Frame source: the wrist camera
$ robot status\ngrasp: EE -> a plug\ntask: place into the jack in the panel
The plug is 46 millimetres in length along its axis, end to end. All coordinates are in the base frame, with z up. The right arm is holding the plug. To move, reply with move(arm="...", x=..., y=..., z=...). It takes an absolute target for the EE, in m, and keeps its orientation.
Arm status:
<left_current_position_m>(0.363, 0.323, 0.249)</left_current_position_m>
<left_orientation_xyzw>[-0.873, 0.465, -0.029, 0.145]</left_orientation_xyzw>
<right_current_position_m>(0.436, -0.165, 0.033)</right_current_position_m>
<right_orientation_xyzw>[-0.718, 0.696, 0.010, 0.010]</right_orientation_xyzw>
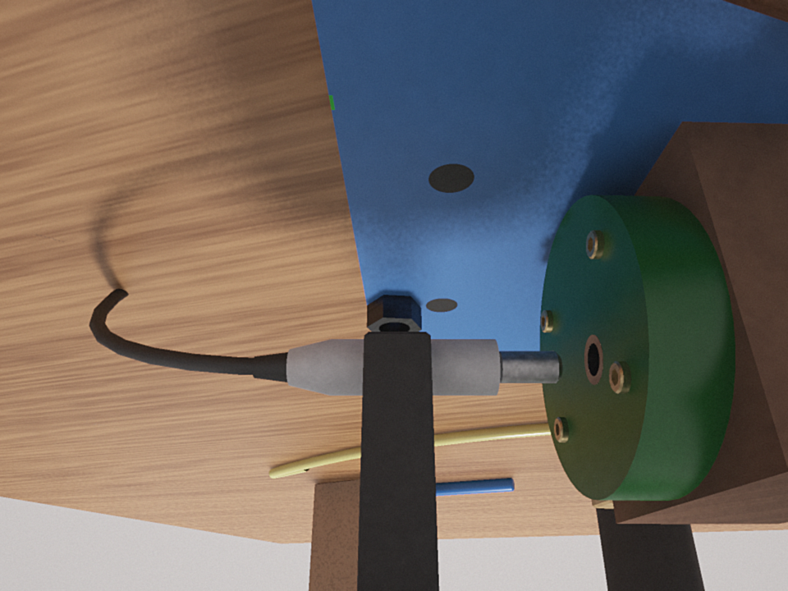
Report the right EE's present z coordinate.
0.033 m
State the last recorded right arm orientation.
[-0.718, 0.696, 0.010, 0.010]
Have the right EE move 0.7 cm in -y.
move(arm="right", x=0.436, y=-0.172, z=0.033)
